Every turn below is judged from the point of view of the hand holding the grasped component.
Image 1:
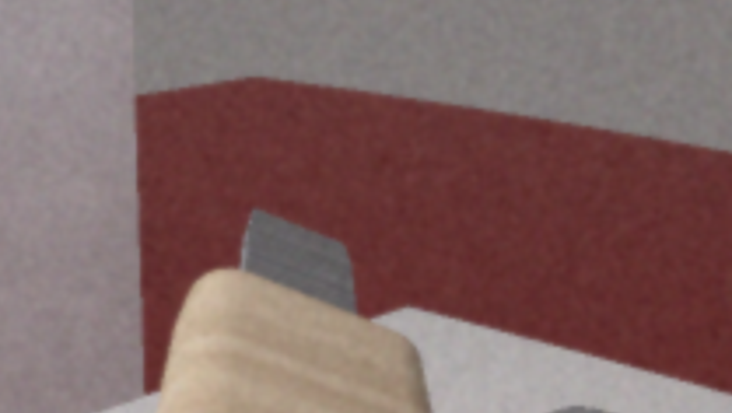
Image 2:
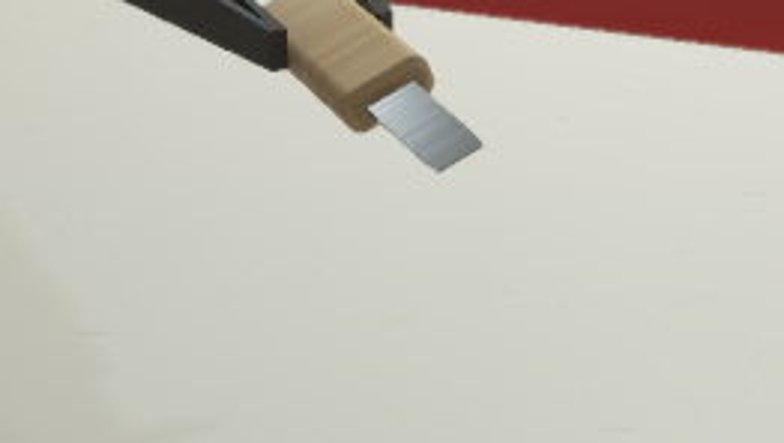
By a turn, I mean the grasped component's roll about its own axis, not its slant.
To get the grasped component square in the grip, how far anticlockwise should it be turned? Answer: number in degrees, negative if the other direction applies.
23
